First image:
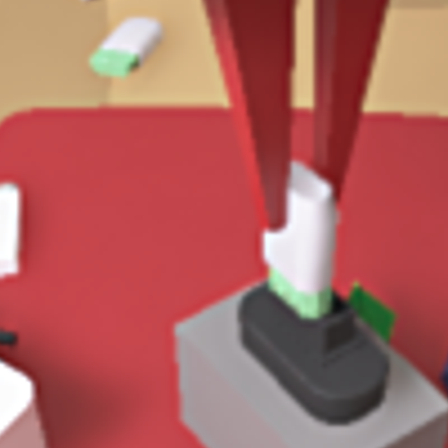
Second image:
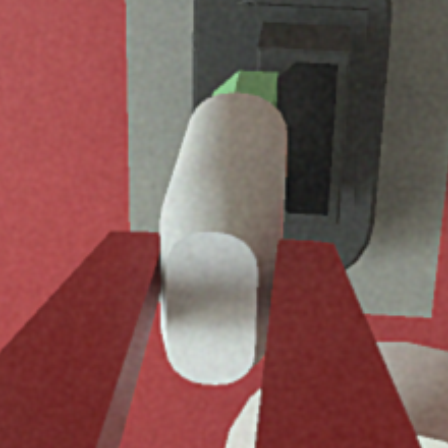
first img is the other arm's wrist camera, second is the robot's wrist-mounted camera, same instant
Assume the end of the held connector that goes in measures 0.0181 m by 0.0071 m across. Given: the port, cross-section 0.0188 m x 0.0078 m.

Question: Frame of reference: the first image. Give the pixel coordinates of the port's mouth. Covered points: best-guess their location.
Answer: (315, 293)

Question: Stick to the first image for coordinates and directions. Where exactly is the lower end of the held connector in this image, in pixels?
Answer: (296, 295)

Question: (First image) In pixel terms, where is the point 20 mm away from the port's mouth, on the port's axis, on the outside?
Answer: (318, 236)

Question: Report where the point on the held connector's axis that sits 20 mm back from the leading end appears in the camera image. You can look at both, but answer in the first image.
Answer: (299, 239)

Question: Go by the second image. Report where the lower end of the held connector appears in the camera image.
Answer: (243, 145)

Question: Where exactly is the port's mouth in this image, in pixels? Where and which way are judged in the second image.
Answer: (299, 140)

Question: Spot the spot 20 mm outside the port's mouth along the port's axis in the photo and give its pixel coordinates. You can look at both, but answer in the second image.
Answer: (293, 209)

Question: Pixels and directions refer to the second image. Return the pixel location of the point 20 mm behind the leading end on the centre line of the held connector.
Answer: (229, 220)

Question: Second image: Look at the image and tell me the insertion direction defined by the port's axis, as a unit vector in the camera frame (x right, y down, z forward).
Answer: [0.06, -0.46, 0.89]

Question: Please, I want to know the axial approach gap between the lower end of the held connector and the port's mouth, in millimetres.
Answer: 2.8

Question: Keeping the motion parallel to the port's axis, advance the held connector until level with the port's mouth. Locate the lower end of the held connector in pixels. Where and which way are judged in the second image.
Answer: (245, 137)

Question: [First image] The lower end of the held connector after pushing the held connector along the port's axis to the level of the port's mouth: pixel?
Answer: (296, 303)

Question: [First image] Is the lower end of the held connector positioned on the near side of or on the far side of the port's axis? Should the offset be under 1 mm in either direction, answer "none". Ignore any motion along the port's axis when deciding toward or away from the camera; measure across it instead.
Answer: near side

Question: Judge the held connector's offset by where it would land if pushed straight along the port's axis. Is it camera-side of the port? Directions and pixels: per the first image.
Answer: Yes.

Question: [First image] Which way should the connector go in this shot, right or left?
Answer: It should go right.

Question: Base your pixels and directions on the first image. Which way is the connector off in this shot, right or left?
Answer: It's off to the left.

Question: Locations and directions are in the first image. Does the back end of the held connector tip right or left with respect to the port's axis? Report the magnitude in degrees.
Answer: 1° right

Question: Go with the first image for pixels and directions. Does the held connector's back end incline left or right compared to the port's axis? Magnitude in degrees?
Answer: 1° right

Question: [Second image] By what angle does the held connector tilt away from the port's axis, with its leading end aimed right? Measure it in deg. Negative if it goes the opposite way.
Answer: 0

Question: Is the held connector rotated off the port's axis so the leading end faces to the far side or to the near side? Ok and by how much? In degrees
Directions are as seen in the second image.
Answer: 1° to the near side
